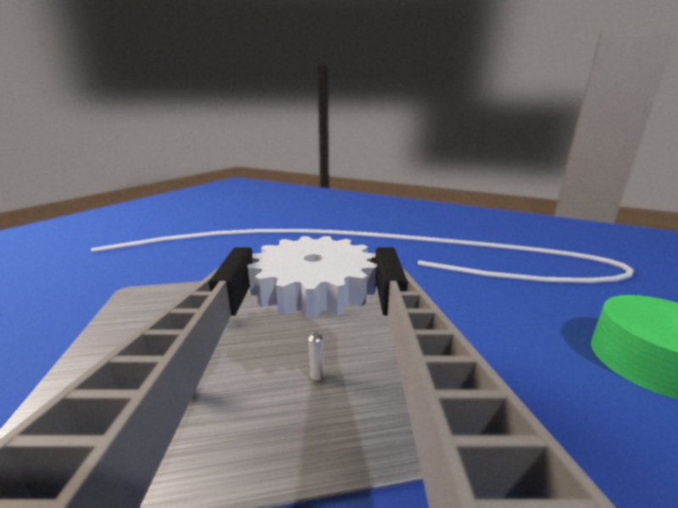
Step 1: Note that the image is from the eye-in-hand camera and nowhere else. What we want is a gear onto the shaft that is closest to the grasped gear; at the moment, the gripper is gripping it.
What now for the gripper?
It's lined up and straight, so push it straight on.
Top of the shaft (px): x=315, y=334
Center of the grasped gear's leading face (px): x=314, y=283
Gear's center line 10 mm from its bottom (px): x=313, y=261
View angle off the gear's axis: 62°
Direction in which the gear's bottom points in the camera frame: [-0.01, 0.92, 0.39]
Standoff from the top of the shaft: 25.0 mm
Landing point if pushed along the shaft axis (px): x=315, y=334
